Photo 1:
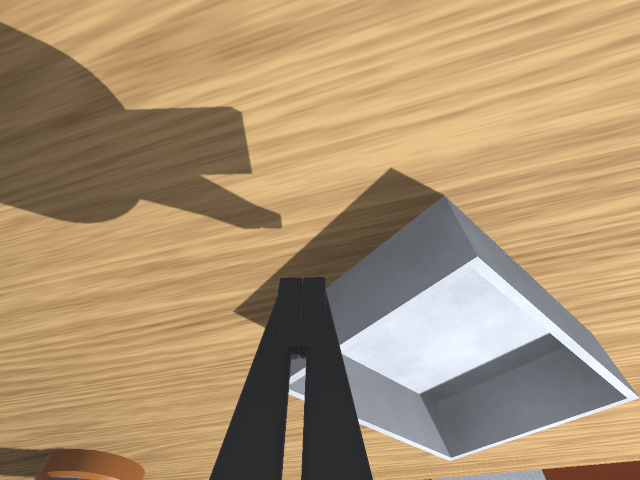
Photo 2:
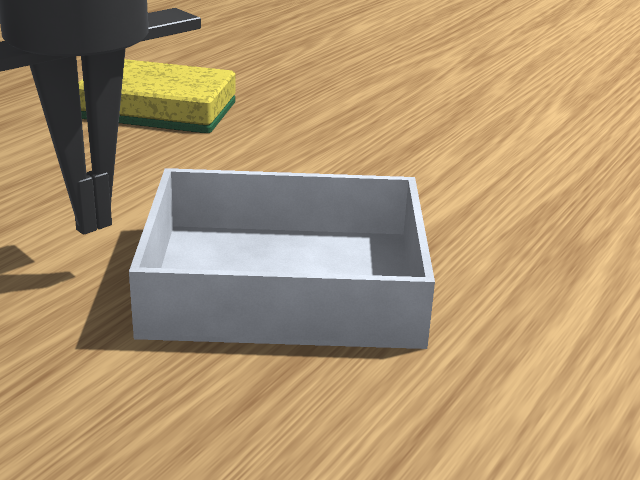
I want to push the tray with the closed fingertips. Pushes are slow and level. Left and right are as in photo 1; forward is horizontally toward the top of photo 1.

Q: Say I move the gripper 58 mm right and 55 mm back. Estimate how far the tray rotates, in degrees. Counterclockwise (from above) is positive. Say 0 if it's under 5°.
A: 0

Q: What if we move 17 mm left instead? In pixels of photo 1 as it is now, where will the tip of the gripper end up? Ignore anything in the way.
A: (258, 283)
